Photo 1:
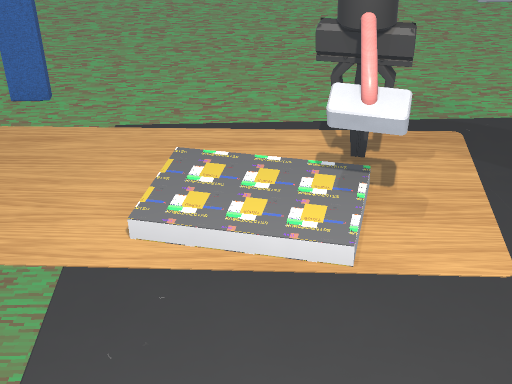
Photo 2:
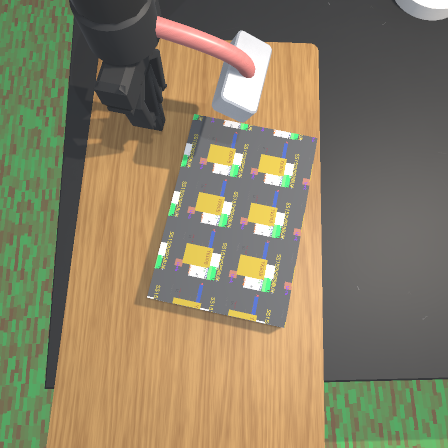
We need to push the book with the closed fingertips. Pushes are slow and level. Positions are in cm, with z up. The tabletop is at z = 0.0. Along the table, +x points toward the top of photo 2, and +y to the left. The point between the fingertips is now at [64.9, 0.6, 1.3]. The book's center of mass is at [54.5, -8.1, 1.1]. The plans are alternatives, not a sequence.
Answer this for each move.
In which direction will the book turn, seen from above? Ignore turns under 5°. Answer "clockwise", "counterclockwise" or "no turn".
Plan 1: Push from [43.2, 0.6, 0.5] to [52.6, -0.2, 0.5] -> clockwise
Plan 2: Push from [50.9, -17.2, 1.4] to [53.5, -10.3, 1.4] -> no turn
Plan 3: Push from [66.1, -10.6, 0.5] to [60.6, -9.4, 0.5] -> no turn
